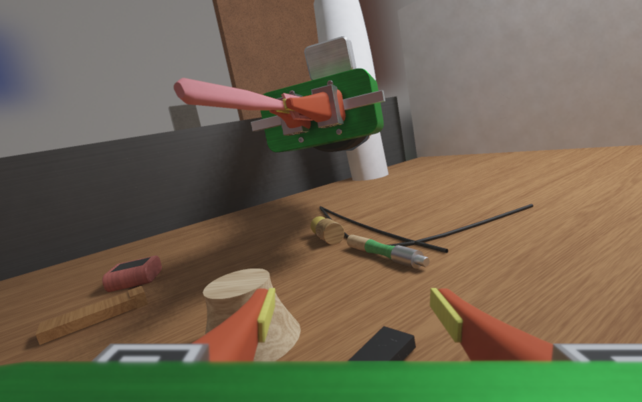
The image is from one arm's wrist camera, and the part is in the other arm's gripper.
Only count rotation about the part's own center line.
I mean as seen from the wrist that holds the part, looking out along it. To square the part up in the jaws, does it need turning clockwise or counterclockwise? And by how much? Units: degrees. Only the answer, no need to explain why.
counterclockwise, 16 deg
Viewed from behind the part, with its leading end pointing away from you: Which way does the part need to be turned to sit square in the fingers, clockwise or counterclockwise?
counterclockwise
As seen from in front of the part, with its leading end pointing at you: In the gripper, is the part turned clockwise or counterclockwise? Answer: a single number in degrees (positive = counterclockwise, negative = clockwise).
16
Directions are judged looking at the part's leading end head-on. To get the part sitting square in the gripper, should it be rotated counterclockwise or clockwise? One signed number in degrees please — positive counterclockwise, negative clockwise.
-16
